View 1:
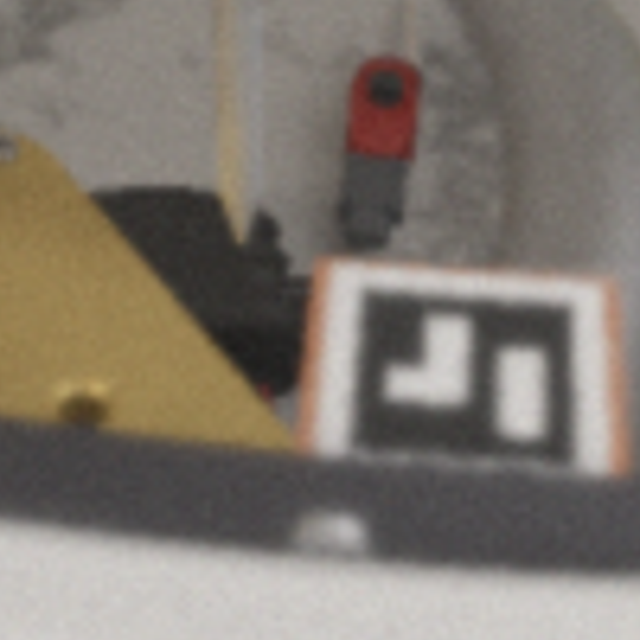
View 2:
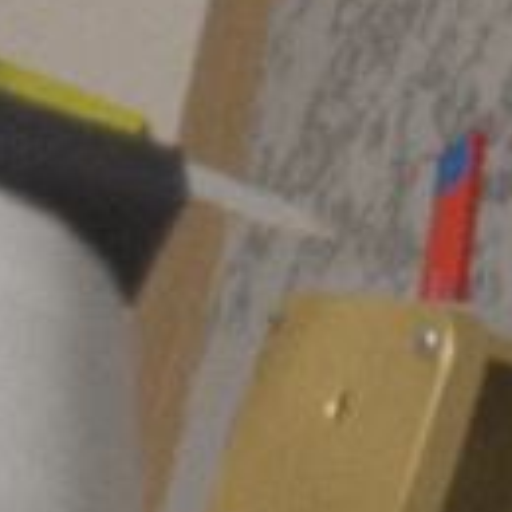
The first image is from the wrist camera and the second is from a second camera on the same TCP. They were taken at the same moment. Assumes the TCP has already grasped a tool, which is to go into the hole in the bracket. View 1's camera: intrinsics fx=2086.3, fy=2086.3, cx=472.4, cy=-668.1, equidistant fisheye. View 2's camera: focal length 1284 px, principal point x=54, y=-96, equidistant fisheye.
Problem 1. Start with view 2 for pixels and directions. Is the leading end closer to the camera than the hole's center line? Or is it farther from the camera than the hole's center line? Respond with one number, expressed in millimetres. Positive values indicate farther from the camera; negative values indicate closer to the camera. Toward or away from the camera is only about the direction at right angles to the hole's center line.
11.3
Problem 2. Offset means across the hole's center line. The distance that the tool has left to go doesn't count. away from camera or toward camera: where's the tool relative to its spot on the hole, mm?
away from camera, 11.3 mm
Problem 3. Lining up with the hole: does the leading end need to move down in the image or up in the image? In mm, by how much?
down, 23.6 mm
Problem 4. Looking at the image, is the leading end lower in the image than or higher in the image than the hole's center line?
higher
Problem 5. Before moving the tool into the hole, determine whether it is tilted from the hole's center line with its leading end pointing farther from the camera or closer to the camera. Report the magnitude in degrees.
closer, 12°
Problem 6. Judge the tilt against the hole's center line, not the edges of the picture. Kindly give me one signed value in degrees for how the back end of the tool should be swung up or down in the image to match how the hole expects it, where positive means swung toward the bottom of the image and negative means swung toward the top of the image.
+4°
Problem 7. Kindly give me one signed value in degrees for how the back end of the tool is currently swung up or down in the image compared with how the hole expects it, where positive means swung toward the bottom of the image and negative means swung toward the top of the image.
-4°
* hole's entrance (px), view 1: x=82, y=404
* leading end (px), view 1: x=241, y=240
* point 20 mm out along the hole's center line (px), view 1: x=76, y=259
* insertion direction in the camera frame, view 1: [-0.08, 0.96, 0.28]
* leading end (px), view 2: x=336, y=235
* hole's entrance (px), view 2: x=337, y=403
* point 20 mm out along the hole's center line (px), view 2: x=208, y=365
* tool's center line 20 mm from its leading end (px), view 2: x=213, y=187
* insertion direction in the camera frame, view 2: [0.94, 0.35, 0.03]
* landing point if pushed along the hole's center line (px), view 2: x=363, y=244
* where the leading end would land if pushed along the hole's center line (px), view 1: x=240, y=271
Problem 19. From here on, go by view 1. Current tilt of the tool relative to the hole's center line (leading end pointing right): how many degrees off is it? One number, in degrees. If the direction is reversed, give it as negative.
2
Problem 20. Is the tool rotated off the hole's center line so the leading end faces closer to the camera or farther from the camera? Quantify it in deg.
closer, 12°
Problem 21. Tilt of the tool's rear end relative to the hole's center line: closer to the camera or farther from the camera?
farther
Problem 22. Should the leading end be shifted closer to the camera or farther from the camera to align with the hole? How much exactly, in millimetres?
closer, 20.5 mm
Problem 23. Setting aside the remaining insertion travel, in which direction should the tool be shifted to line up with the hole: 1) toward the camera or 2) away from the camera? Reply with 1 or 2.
1
